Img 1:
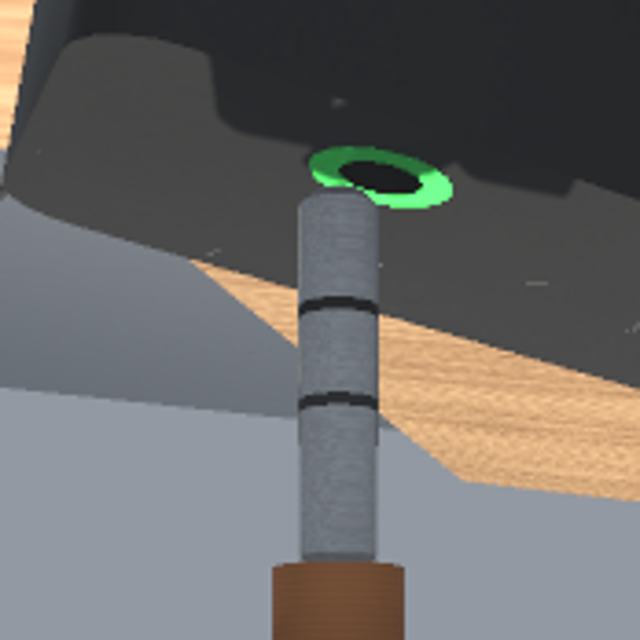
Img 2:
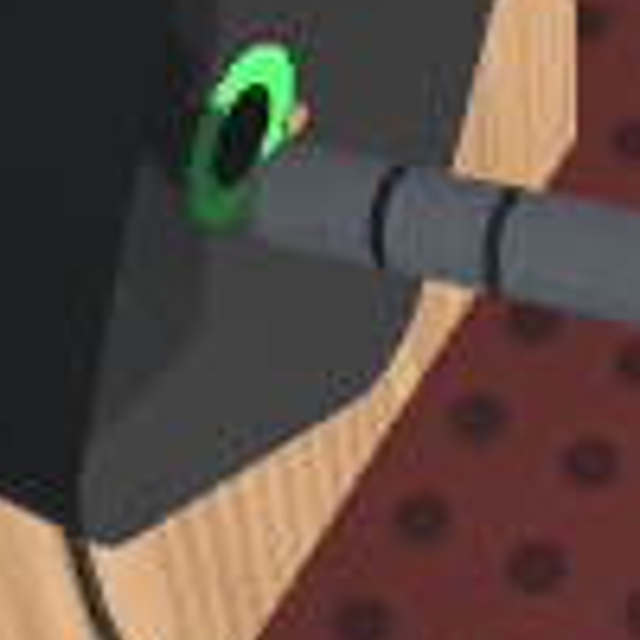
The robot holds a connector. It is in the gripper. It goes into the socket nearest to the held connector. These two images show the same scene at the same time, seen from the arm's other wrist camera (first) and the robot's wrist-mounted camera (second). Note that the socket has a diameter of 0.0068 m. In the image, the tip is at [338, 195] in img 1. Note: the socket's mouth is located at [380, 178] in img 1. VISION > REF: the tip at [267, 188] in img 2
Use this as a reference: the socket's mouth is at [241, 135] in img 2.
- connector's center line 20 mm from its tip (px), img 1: [338, 444]
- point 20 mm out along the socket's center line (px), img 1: [334, 422]
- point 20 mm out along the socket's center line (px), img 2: [536, 249]
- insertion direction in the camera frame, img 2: [-0.93, -0.32, 0.20]
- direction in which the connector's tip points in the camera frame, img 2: [-0.94, -0.16, 0.29]
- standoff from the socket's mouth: 2 mm
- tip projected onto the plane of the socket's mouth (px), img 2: [239, 177]
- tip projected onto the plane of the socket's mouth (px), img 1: [343, 170]
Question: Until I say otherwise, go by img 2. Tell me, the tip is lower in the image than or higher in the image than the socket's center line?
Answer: lower
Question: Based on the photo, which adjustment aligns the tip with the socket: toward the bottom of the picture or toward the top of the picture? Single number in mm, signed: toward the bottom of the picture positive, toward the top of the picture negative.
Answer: -2
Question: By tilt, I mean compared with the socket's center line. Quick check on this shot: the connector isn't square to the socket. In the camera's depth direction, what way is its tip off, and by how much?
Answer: Away from the camera, 7°
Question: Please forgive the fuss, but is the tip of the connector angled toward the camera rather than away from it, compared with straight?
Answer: No
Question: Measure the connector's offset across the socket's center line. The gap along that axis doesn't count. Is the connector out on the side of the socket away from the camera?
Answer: Yes
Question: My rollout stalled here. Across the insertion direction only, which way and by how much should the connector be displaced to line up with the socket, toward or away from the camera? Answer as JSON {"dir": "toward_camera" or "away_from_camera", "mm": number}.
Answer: {"dir": "toward_camera", "mm": 2}
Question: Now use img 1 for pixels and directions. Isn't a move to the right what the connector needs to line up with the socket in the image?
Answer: Yes
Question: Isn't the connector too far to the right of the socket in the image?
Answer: No
